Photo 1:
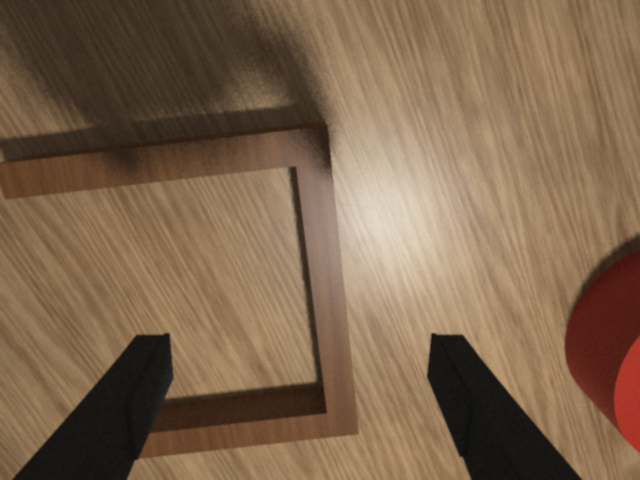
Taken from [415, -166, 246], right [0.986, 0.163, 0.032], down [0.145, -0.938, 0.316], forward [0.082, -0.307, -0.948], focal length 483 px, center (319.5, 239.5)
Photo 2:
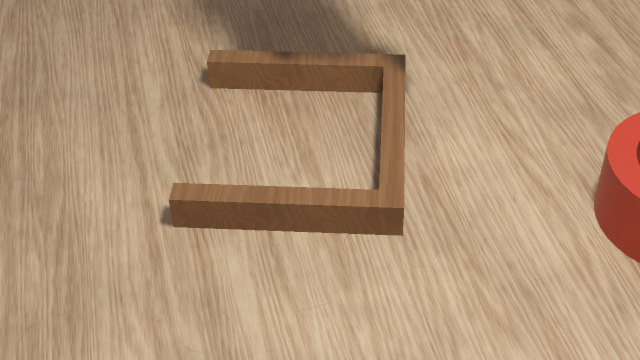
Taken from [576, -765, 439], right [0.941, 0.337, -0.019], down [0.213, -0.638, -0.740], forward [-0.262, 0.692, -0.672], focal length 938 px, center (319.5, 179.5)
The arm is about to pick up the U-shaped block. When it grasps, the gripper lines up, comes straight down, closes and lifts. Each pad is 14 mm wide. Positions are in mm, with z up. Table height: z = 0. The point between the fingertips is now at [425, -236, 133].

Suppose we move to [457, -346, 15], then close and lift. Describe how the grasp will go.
A finger hits the U-shaped block on the way in.

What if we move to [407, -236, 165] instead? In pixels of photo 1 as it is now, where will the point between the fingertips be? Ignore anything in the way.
[212, 431]

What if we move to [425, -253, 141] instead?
[291, 428]

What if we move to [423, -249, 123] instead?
[288, 375]

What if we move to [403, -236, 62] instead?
[248, 253]

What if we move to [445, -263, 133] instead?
[355, 445]

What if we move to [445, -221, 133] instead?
[383, 316]
